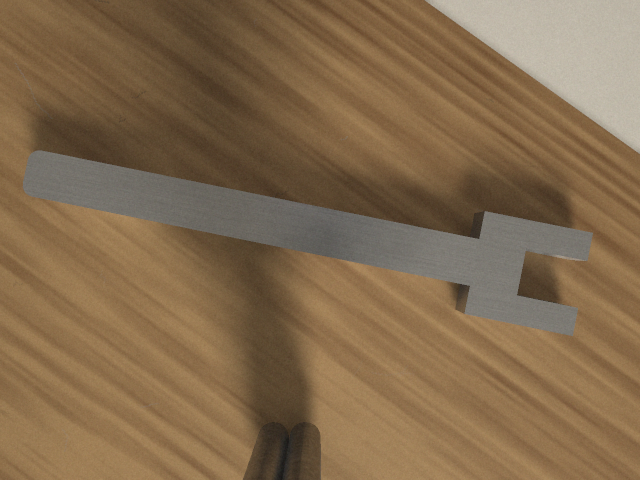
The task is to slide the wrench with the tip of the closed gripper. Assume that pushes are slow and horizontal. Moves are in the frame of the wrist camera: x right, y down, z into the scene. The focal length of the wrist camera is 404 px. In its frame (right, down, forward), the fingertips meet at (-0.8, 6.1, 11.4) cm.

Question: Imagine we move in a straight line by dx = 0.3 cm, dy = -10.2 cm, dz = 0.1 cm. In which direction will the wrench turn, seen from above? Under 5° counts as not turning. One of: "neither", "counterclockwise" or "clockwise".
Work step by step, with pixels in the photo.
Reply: The push goes from (289, 457) to (300, 97).
In the photo, it goes mostly up.
The center of mass is at (327, 233).
The push's line passes left of the center of mass.
Pushing up, left of the center of mass, turns it clockwise.
Answer: clockwise

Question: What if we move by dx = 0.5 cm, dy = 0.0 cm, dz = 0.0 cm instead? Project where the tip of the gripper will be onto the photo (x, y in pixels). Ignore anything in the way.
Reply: (307, 457)

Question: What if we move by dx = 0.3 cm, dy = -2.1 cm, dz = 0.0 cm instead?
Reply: (299, 382)
